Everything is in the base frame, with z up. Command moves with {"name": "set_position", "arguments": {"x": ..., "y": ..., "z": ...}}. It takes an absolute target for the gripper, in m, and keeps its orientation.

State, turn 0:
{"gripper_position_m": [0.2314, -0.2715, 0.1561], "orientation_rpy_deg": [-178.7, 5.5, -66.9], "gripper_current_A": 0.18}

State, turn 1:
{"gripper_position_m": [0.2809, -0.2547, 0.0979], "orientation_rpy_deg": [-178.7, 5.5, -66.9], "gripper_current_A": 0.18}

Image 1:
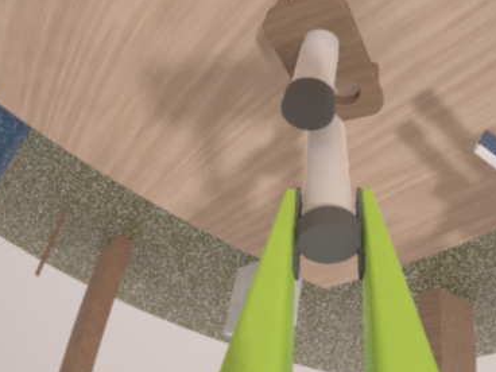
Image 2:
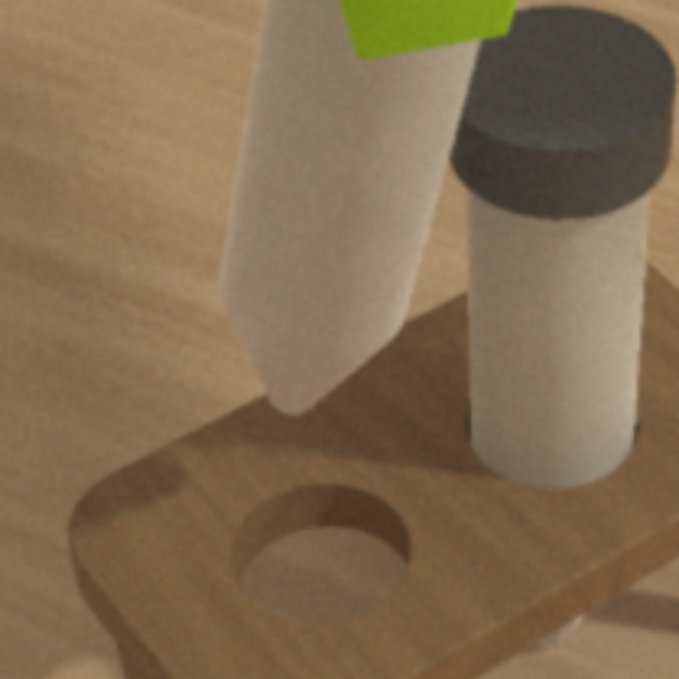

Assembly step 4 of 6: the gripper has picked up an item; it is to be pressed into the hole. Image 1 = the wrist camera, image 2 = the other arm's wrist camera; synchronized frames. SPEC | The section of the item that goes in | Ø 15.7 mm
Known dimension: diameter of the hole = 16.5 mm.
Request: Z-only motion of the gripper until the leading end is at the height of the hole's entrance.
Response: {"name": "set_position", "arguments": {"x": 0.2809, "y": -0.2547, "z": 0.0843}}
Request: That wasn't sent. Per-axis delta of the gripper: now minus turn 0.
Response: [0.0495, 0.0168, -0.0582]
